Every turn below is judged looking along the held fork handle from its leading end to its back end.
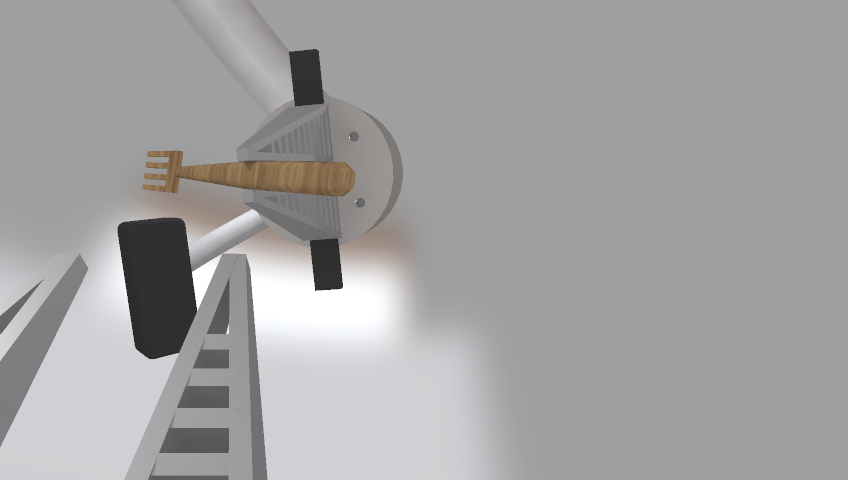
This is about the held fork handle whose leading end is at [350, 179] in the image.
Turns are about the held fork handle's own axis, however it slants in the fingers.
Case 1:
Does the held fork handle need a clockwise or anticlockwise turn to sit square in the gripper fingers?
Anticlockwise
